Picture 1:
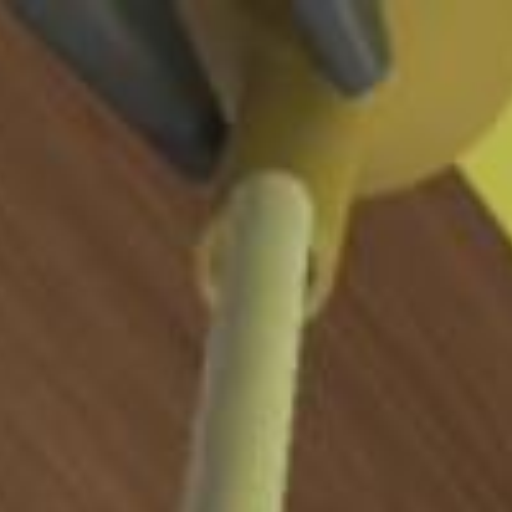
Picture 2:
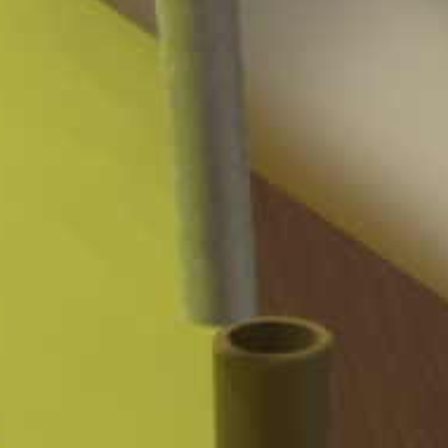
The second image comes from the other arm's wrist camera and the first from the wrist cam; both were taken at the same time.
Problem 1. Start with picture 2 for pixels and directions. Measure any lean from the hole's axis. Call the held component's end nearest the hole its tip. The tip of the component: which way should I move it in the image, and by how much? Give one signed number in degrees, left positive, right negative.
3°
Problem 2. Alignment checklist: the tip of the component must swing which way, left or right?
left
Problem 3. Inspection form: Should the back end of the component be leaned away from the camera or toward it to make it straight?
The back end should be leaned 2° toward the camera.
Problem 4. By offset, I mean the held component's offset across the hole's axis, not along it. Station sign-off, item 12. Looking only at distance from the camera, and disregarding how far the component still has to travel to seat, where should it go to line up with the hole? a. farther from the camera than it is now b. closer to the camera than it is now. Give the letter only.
a
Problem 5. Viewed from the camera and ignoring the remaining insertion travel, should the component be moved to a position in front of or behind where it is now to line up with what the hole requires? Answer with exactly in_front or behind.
behind
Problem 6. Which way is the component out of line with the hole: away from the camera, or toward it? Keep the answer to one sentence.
It is out of line toward the camera.
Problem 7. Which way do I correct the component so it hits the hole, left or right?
right
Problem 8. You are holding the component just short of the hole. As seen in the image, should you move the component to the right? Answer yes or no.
Yes
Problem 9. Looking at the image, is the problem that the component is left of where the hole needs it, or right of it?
It's left of it.
